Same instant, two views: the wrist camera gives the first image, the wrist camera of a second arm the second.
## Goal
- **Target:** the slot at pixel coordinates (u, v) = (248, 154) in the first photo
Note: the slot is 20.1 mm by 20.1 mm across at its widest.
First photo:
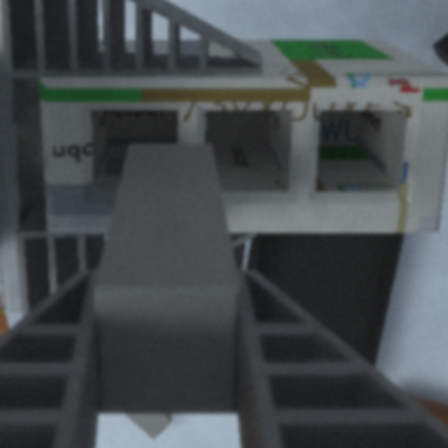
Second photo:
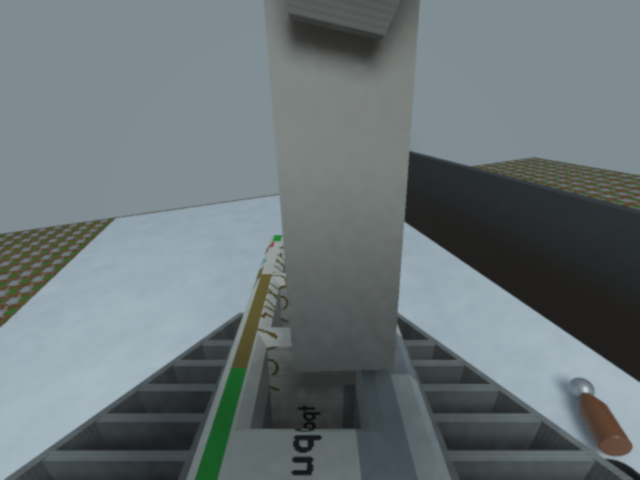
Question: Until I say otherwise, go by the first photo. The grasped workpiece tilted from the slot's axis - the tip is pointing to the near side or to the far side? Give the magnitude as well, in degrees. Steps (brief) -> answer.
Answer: If it were straight, the grasped workpiece would be seen about 21° from end-on
It's seen about 19° from end-on
Its tail end leans 21 - 19 = 2° to the near side, so its tip points to the far side
Final answer: 2° to the far side
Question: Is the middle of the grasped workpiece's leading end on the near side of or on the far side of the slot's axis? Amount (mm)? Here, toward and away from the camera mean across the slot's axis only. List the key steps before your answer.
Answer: The first photo: tip at [170, 181], slot at [248, 154]
The second photo: tip at [340, 340], slot at [313, 298]
Let g be the gap along the axis, d the offset away from the first photo's camera, and s the offset to the right in the first photo
s ≈ -18.8 mm
In the first photo it looks -0.1 mm out along the axis: 0.34 g + 0.92 d + 0.17 s = -0.1
In the second photo it looks -8.7 mm out along the axis: 0.84 g + 0.08 d + 0.53 s = -8.7
Solving: g = 1.2 mm, d = 2.9 mm
Final answer: 2.9 mm to the far side
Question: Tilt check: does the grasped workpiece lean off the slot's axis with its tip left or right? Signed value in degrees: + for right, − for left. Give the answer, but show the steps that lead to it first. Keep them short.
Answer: Tip at [170, 181]
50 mm back along its center line: [168, 287]
If it were straight, that would be at [170, 297]
The difference has a component of 0.3 px left
At about 6.37 px/mm, that's 0.3 / 6.37 = 0.0 mm
Its tail end leans asin(0.0 / 50) = 0° that way
Final answer: 0
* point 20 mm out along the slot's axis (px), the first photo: [260, 187]
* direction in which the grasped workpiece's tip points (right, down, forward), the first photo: [0.01, -0.23, 0.97]
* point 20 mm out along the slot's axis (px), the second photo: [312, 227]
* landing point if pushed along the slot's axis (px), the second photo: [340, 345]
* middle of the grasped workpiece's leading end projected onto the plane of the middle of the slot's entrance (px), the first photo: [170, 179]
